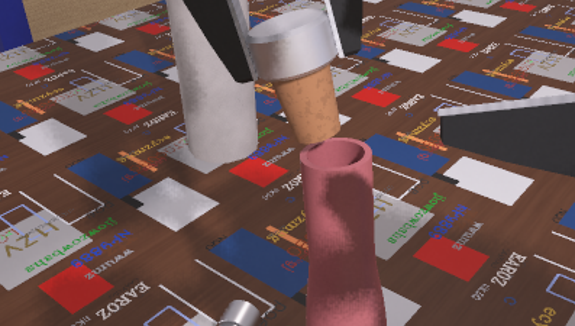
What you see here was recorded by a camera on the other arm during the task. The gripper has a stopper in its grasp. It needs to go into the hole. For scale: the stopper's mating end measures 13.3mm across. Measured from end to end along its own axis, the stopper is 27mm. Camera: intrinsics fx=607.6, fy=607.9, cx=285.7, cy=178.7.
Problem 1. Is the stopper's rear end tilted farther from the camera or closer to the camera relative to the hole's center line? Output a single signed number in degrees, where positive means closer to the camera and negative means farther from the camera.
-1
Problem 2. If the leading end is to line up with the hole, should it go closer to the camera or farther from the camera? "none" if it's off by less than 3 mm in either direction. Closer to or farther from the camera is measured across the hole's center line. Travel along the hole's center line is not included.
none
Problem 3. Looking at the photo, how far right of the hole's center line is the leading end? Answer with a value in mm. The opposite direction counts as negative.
-4
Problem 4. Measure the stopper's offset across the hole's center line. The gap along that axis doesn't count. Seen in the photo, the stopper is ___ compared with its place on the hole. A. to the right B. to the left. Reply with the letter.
B
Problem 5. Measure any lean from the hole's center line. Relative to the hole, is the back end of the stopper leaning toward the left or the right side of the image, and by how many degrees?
Toward the left side, 11 degrees
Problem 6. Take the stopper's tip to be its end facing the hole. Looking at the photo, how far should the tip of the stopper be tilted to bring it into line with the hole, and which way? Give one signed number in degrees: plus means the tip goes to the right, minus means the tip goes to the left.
-11°
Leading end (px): (317, 132)
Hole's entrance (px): (335, 153)
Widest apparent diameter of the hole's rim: 58 px
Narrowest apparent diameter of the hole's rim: 27 px
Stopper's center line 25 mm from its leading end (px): (287, 29)
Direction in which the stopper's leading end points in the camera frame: [0.28, 0.85, 0.45]
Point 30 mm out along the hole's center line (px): (327, 28)
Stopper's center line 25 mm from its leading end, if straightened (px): (309, 26)
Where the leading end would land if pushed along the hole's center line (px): (319, 154)
